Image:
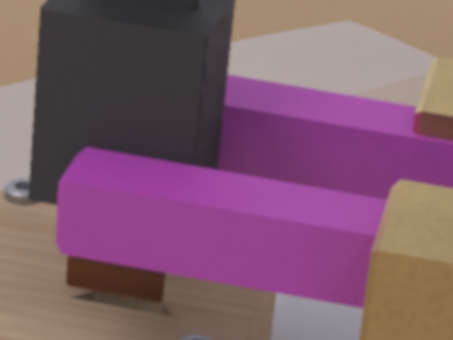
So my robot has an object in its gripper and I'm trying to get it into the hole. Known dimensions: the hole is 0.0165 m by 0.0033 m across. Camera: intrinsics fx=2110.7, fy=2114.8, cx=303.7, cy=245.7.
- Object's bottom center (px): [116, 291]
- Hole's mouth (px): [125, 302]
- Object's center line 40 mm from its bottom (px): [137, 40]
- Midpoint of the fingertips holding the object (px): [94, 150]
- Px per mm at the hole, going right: 6.7
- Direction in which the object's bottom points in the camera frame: [-0.11, 0.90, 0.43]
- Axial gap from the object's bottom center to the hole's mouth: 2 mm
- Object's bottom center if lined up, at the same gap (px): [126, 293]
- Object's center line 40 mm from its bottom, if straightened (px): [134, 43]
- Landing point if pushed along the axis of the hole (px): [115, 300]
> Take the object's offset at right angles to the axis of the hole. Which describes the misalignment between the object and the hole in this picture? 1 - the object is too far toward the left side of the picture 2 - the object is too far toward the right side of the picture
1
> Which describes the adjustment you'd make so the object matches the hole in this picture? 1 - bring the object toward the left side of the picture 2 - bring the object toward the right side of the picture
2
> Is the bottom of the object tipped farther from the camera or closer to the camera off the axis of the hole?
Closer
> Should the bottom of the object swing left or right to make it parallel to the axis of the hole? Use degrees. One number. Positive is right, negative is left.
0
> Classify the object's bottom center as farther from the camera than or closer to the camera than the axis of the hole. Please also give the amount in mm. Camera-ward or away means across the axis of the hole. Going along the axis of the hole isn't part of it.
0 mm
